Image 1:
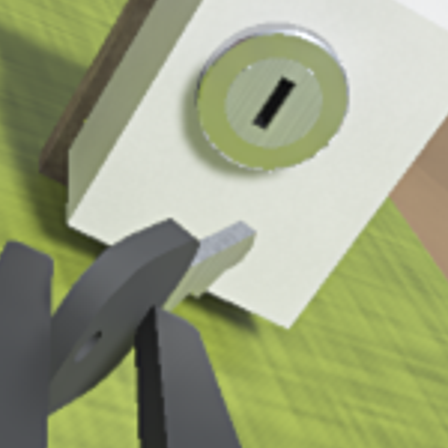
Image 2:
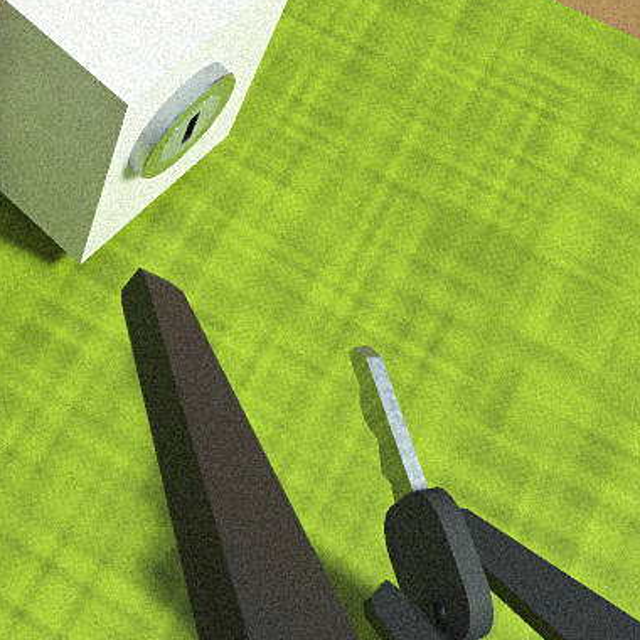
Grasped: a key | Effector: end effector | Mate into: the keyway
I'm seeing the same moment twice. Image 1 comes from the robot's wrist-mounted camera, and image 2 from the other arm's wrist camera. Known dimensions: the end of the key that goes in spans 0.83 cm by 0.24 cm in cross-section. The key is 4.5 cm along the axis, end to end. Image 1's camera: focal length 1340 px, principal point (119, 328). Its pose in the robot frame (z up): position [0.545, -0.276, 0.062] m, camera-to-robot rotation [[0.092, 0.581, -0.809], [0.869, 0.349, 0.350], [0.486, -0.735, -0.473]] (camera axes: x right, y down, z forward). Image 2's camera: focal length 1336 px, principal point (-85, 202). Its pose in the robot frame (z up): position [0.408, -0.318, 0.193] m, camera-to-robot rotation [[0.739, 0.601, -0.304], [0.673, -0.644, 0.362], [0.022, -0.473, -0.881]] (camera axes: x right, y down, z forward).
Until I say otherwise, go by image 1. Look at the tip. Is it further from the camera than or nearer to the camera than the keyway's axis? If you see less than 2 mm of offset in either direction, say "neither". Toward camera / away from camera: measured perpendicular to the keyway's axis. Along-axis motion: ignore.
Nearer

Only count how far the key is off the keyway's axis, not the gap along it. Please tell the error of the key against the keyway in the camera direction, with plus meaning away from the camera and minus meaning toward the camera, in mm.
-2.9 mm

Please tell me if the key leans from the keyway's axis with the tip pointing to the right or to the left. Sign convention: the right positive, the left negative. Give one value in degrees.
23

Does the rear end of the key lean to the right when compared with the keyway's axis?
No

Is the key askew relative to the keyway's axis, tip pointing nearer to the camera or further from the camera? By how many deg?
24 deg further

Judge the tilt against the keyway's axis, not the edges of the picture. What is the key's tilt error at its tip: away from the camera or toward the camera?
The tip is off by 24° away from the camera.
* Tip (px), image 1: (240, 247)
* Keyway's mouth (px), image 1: (273, 103)
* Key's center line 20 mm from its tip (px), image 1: (168, 285)
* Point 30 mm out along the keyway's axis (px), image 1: (300, 198)
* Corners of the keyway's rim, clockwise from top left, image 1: (282, 75), (297, 83), (265, 130), (250, 123)
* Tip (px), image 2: (358, 348)
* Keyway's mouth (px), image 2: (190, 128)
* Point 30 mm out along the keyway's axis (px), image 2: (331, 248)
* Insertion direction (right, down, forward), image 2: [-0.68, -0.65, 0.33]
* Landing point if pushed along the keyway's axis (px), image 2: (152, 169)
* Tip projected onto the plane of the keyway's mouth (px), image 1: (212, 101)
